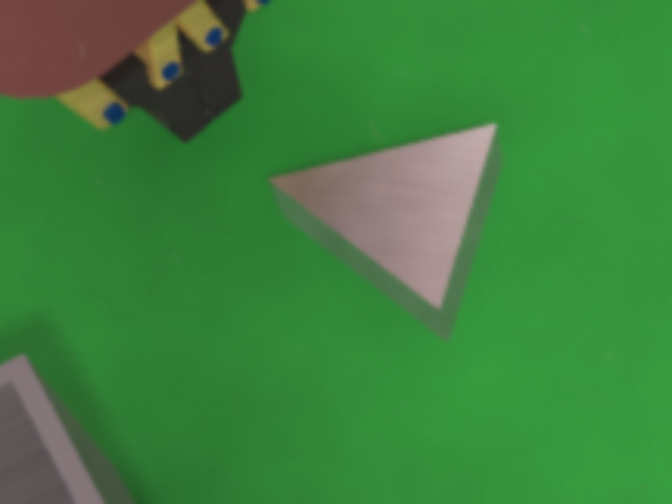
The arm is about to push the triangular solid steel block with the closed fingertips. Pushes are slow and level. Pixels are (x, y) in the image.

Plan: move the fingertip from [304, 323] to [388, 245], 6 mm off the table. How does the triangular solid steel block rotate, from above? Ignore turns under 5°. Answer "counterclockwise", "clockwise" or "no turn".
no turn
